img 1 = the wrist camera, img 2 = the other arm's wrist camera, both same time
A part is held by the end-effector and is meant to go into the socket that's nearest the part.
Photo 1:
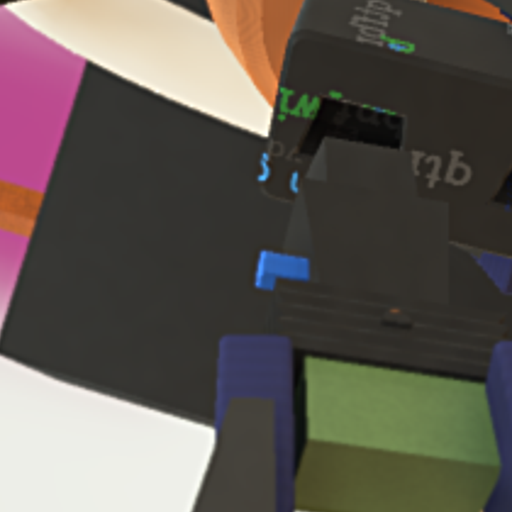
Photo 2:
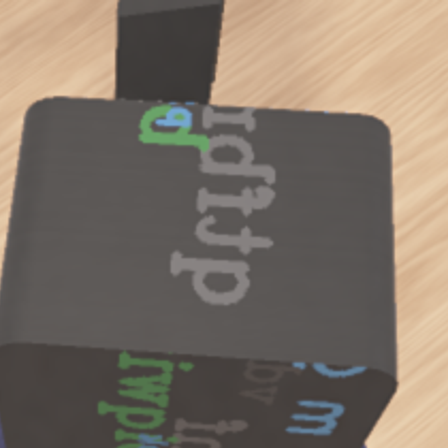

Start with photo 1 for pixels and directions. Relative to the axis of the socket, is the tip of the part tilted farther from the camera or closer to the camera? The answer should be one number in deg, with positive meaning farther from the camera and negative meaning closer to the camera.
-1

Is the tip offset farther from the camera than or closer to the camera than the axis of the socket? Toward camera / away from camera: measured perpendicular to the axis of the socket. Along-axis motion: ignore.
Closer

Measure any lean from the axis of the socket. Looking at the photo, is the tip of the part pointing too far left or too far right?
It's pointing too far left.
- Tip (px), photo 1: (358, 172)
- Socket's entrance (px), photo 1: (355, 138)
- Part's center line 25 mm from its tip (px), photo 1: (368, 268)
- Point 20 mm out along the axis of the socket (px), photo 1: (341, 197)
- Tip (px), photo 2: (163, 75)
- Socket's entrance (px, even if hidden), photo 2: (192, 209)
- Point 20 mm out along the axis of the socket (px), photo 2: (202, 53)
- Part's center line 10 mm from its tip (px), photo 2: (169, 20)
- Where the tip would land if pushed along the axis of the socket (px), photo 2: (152, 217)
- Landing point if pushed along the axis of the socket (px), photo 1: (370, 120)

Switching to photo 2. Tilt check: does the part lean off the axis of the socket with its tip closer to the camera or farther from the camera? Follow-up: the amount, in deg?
10 degrees closer

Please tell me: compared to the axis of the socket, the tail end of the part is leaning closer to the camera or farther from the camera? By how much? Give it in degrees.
10 degrees farther
